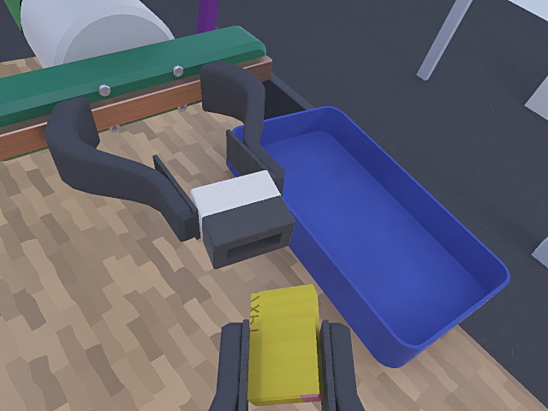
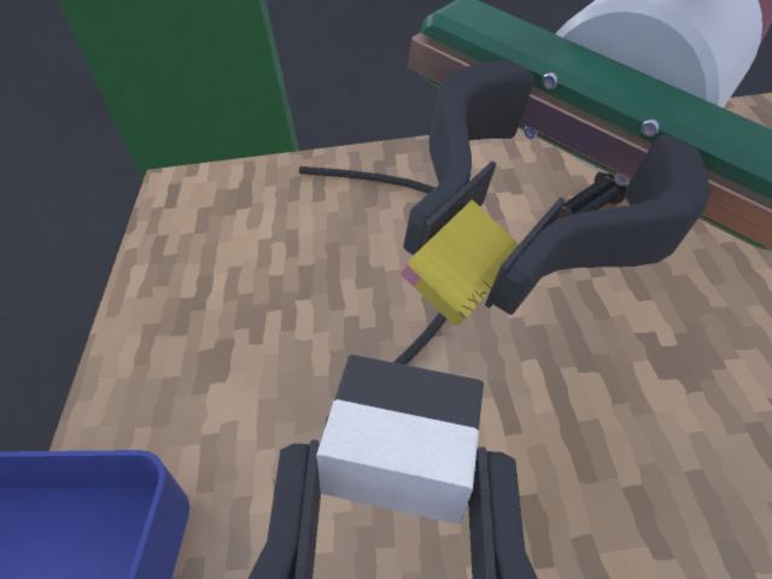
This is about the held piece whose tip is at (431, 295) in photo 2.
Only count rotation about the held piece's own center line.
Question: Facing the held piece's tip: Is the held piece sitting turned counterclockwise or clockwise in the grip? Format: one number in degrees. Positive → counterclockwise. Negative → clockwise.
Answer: -18

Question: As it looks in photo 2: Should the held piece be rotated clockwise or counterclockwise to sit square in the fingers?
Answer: Counterclockwise
